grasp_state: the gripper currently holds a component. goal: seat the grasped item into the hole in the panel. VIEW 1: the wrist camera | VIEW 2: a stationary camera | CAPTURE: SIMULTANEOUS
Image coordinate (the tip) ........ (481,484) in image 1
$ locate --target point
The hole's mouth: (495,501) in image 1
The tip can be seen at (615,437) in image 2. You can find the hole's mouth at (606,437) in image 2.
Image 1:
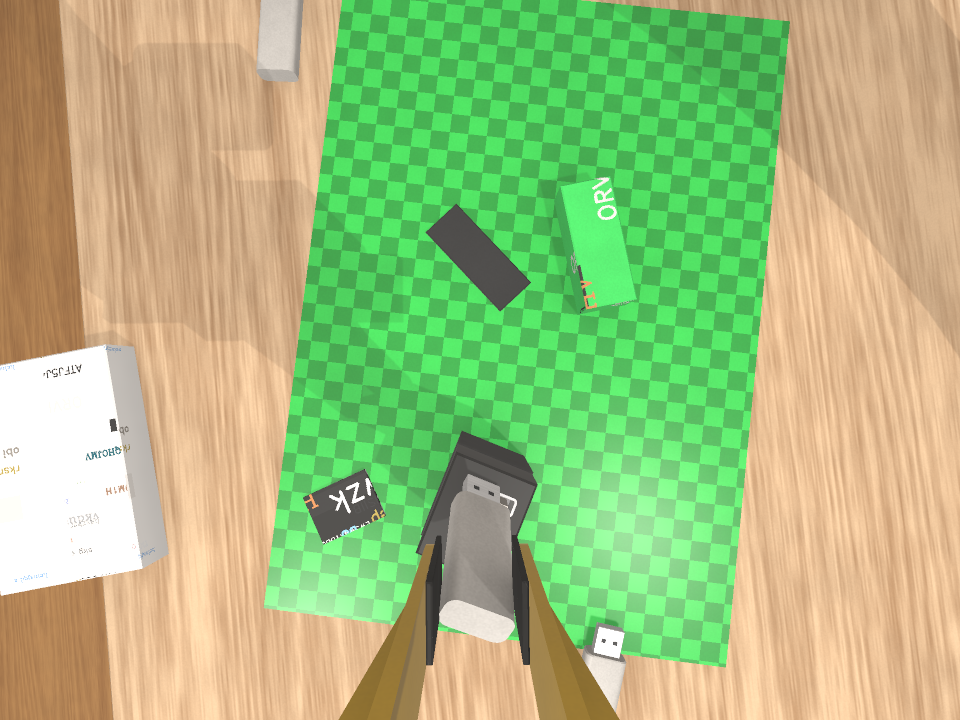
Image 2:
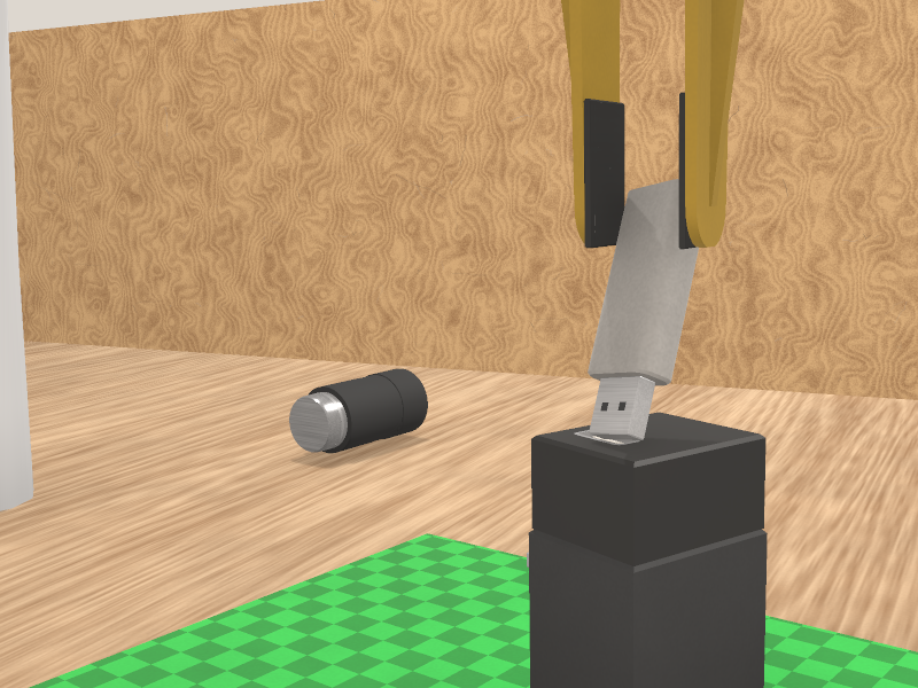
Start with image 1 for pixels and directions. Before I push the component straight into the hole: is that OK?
Not yet. Tilt the component's tail end 26° up in the image, pivoting on its tip. Turn it 4° counterclockwise, as seen from its tail end. Shift the component 4.9 mm right and 6.2 mm down in the image. Then push it straight in.
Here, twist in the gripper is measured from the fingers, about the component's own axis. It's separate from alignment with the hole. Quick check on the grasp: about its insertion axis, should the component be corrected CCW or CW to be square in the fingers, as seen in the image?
CCW
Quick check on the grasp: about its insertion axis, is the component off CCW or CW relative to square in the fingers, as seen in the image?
CW
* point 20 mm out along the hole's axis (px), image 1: (497,517)
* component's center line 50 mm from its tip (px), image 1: (476,611)
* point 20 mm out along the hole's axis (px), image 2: (606,341)
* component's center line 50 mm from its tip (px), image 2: (665,206)
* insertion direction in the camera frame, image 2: [0.02, 0.99, 0.15]
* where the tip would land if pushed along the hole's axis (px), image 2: (615,446)
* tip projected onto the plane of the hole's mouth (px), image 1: (481,483)
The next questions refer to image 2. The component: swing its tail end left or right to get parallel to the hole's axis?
left
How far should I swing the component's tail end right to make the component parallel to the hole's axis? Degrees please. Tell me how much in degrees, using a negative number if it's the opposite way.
-12
